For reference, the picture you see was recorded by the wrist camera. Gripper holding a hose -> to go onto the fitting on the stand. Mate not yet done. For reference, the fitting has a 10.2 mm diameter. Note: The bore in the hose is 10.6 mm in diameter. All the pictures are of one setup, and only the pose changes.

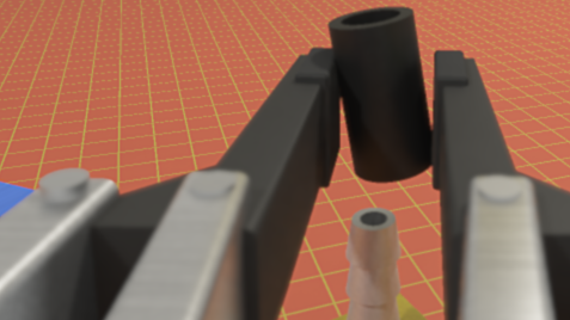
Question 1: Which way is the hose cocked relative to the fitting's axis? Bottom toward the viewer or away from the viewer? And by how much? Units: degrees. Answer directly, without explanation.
Toward, 1°
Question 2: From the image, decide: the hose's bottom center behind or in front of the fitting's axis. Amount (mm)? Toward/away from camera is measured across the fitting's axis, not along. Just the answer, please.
Behind, 2.8 mm
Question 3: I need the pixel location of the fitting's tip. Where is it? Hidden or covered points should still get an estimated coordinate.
(373, 218)
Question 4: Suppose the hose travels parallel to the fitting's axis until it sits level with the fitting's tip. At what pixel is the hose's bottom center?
(394, 210)

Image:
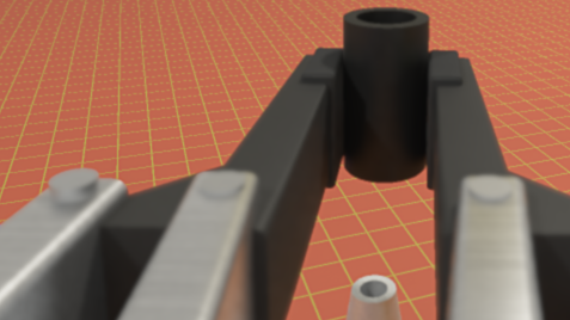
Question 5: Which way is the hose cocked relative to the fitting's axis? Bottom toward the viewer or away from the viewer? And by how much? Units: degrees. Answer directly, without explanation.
0°
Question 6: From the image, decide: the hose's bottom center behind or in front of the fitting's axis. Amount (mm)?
Behind, 7.4 mm
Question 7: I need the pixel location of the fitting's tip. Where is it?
(373, 288)
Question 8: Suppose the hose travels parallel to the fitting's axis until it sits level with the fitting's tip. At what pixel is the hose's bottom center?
(384, 264)

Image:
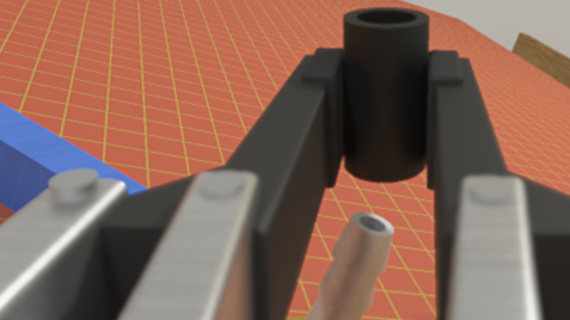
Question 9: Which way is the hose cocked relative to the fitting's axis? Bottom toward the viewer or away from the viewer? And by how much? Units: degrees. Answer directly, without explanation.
Away, 8°
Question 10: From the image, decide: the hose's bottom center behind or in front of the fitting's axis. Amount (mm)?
Behind, 5.5 mm
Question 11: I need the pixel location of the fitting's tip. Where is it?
(372, 223)
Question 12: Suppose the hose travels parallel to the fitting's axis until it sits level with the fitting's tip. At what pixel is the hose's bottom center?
(368, 207)

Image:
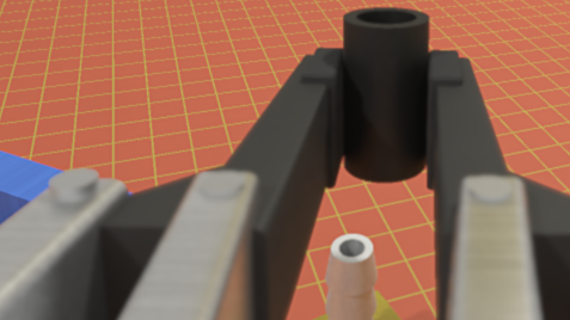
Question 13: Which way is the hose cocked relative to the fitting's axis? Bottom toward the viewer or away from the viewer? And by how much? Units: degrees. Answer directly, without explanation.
Toward, 9°
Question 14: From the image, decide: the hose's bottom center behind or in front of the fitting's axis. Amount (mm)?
Behind, 0.6 mm
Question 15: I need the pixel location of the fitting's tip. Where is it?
(352, 247)
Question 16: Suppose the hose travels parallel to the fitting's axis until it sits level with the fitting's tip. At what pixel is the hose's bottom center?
(382, 245)

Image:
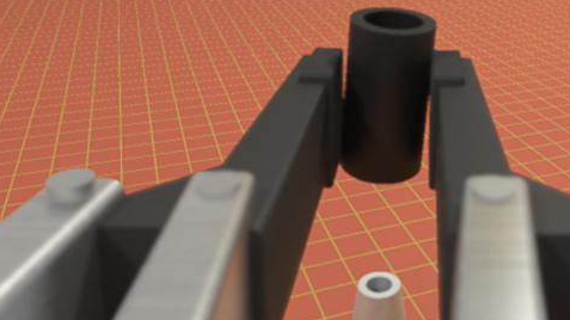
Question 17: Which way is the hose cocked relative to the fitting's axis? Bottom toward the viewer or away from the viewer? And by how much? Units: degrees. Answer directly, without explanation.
Away, 4°
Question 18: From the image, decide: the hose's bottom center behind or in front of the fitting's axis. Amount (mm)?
Behind, 2.2 mm
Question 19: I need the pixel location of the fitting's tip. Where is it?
(379, 284)
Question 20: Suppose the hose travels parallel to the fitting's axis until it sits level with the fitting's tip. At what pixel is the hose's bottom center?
(379, 277)

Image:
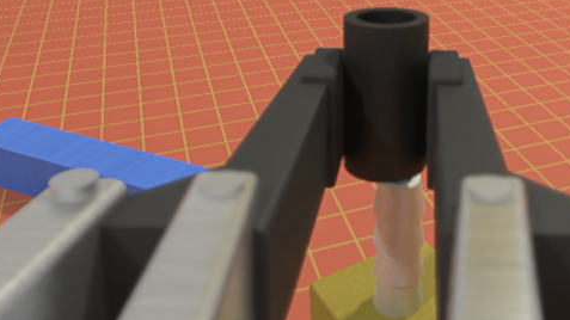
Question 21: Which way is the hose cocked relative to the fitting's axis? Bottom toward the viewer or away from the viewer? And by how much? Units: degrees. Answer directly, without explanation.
Toward, 7°
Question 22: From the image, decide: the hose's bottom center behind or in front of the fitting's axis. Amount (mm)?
In front, 3.6 mm
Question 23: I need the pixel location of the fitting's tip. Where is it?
(399, 177)
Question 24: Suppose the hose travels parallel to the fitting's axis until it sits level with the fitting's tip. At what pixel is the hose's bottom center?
(385, 188)

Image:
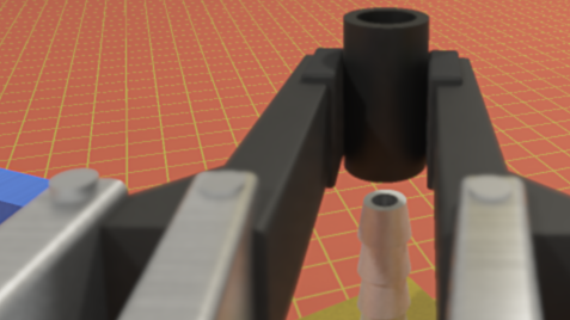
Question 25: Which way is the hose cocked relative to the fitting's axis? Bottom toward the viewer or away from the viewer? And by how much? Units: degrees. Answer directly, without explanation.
0°
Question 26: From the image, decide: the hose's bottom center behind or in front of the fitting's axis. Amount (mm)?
0.0 mm
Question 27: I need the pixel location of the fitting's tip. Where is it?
(384, 200)
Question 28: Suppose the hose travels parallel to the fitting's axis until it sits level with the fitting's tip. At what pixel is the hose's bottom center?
(384, 200)

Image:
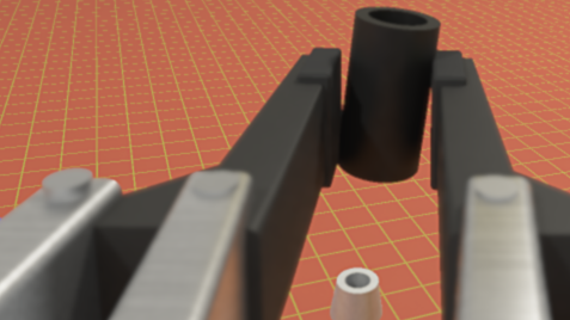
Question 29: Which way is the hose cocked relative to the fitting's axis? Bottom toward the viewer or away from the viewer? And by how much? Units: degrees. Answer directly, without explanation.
0°
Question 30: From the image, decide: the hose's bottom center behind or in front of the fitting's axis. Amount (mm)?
In front, 1.3 mm
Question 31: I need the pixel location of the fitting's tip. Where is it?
(357, 280)
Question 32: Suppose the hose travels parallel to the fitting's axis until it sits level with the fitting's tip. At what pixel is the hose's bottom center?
(370, 284)
